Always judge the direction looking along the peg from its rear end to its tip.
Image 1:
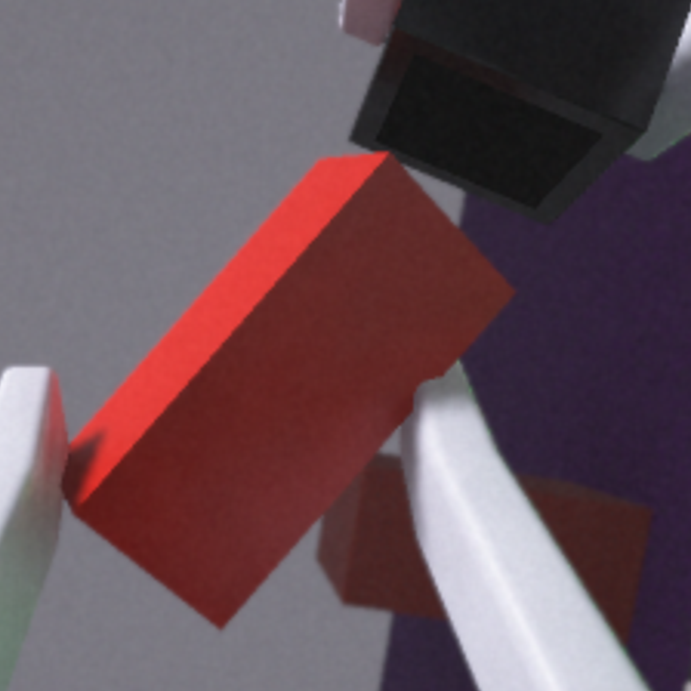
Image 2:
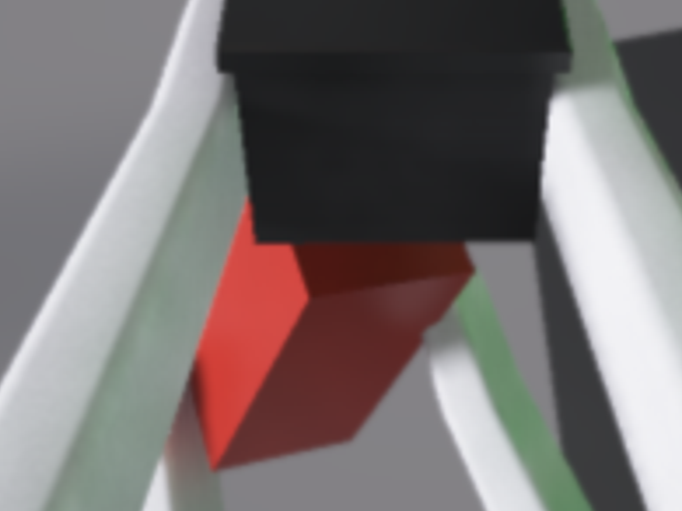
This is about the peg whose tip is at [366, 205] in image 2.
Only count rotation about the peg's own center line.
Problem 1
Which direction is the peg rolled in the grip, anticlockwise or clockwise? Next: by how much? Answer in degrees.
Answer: Clockwise, 20.5°
